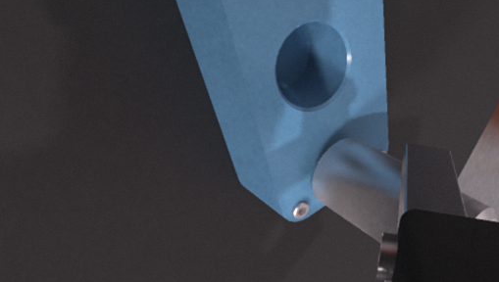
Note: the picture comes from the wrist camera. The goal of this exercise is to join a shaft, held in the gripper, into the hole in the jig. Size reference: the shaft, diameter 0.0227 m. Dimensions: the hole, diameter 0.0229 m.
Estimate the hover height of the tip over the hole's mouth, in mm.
1.4 mm

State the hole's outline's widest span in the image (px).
88 px

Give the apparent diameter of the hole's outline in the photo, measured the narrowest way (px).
69 px

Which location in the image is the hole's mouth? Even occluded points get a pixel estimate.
(316, 67)

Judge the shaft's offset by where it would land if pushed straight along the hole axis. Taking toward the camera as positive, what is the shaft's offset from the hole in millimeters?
-24.9 mm

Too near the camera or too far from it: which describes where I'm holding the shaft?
Too far from it.

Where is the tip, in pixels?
(337, 168)

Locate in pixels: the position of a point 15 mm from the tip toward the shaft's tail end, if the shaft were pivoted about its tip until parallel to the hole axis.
(371, 189)

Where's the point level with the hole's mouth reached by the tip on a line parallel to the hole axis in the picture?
(334, 167)

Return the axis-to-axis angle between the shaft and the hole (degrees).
0.0°
